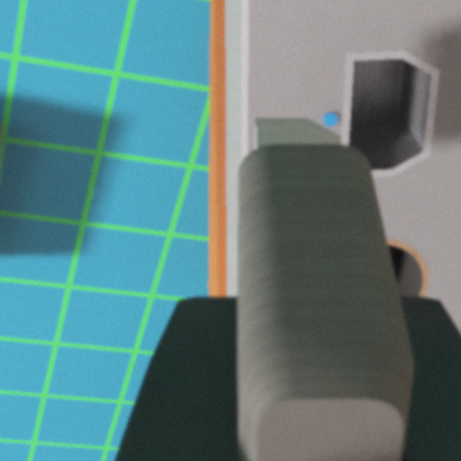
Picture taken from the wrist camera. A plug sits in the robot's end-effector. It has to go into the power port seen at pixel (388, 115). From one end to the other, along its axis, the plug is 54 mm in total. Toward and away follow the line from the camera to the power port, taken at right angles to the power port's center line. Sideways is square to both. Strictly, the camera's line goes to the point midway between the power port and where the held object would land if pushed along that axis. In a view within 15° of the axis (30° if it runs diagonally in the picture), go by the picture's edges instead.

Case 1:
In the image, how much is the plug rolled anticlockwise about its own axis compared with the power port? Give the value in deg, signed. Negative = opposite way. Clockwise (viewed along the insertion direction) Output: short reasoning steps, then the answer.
Across its tip, its midline runs from (254, 176) to (337, 176)
Matched to the power port, that would run from (254, 176) to (337, 176)
So it's rolled about 0°
Final answer: 0
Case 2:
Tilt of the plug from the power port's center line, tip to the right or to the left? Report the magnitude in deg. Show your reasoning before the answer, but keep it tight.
Tip at (296, 176)
30 mm back along its center line: (310, 316)
If it were straight, that would be at (343, 314)
The difference has a component of 30.6 px to the left
At about 9.85 px/mm, that's 30.6 / 9.85 = 3.1 mm
Its rear end leans asin(3.1 / 30) = 6° that way, so its tip points to the right
Final answer: right, 6 deg
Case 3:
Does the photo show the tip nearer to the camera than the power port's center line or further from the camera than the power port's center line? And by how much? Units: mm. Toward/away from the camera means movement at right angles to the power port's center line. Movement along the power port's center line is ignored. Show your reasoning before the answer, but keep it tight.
Tip at (296, 176), power port at (388, 115)
Gap along the axis ≈ 16.5 mm
Pushed straight in, it lands at (276, 119)
Its miss has a component of 43.4 px nearer to the camera
Scale that way ≈ 6.49 px/mm
Offset = 43.4 / 6.49 = 6.7 mm
Final answer: nearer, 6.7 mm
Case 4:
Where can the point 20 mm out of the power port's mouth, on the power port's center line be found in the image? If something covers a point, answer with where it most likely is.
(426, 184)
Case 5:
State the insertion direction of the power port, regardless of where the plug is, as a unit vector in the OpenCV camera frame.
[-0.11, -0.55, 0.83]
